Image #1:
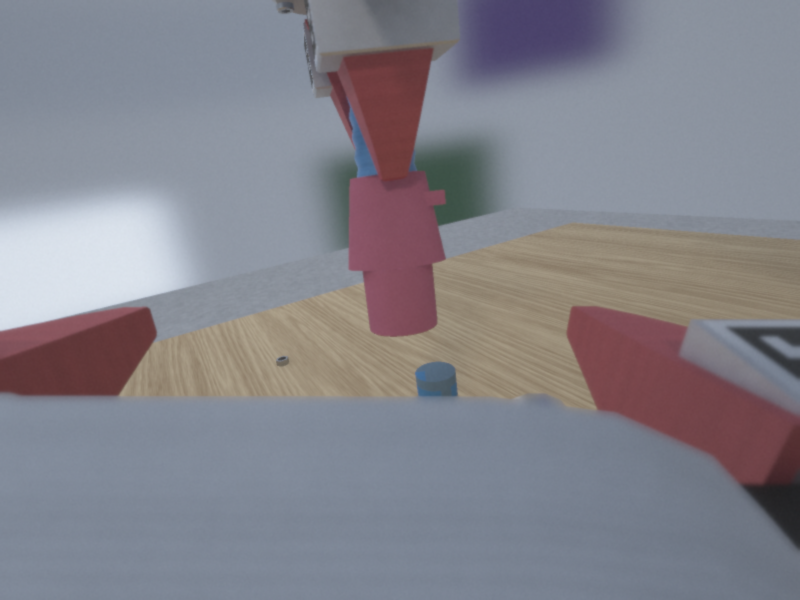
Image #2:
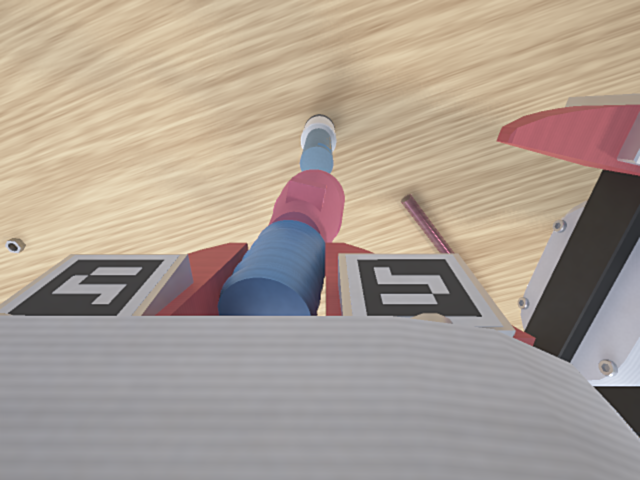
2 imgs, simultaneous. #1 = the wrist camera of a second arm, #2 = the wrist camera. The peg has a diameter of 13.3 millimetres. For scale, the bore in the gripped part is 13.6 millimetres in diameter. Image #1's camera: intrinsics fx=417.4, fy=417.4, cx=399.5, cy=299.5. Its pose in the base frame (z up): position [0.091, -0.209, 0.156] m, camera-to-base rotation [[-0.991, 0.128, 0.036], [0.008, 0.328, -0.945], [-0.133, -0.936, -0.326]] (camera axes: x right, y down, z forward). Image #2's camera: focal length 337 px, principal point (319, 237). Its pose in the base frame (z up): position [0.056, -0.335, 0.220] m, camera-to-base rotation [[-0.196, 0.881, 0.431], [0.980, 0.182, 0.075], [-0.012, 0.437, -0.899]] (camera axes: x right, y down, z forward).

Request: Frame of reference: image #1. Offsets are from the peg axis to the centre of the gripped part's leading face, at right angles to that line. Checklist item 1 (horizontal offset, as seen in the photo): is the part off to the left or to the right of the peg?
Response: Left

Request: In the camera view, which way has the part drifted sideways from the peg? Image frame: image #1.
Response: To the left

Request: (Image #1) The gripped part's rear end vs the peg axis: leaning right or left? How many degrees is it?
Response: right, 1°
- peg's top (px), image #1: (435, 371)
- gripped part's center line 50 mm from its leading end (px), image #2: (287, 264)
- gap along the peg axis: 18 mm
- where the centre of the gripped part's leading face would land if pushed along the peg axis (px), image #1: (411, 376)
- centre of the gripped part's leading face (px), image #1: (403, 325)
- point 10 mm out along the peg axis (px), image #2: (316, 170)
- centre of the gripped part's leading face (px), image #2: (315, 198)
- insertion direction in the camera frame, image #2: [0.01, -0.44, 0.90]

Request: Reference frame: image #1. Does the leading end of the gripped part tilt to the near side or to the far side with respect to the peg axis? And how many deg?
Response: near side, 6°

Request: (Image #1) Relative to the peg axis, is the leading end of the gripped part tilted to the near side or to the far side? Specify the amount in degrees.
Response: near side, 6°
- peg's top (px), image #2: (316, 163)
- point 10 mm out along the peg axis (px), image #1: (431, 343)
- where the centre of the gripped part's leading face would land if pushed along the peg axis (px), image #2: (316, 184)
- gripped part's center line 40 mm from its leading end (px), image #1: (389, 194)
